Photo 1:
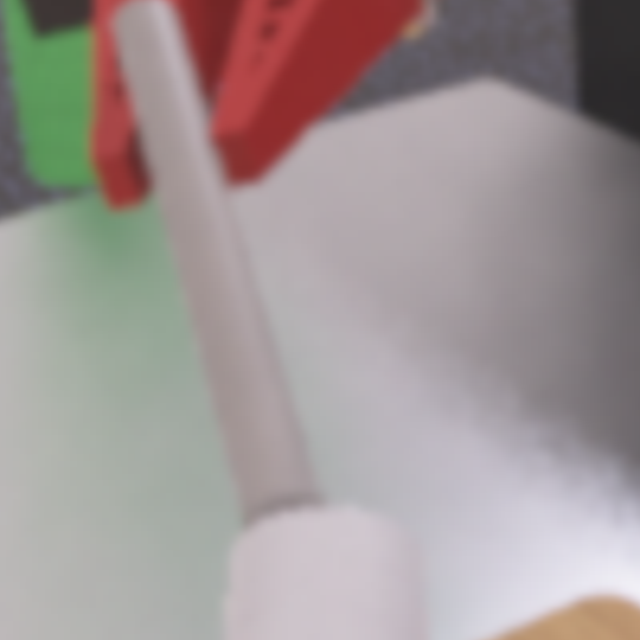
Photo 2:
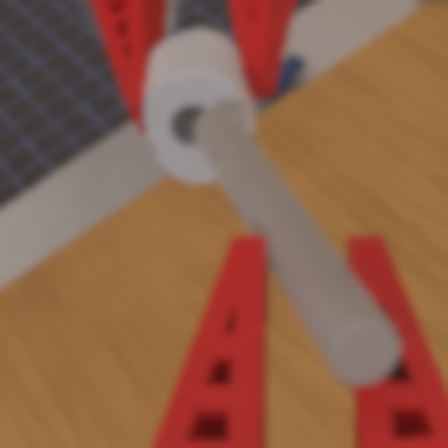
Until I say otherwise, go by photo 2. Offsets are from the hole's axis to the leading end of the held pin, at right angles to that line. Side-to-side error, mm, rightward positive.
3.9 mm

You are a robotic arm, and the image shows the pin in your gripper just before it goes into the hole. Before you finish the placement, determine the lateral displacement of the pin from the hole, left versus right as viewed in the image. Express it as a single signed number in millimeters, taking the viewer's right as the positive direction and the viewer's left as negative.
+3.9 mm

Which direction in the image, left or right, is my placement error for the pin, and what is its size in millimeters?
Right, 3.9 mm

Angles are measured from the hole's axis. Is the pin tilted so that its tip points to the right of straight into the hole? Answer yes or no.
no

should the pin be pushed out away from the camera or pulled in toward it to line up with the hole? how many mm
pushed out away from the camera, 2.5 mm

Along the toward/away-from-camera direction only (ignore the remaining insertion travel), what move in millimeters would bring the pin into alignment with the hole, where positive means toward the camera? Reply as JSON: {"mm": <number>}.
{"mm": -2.5}

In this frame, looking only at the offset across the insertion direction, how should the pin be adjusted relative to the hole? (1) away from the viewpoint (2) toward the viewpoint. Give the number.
1

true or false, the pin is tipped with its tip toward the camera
false
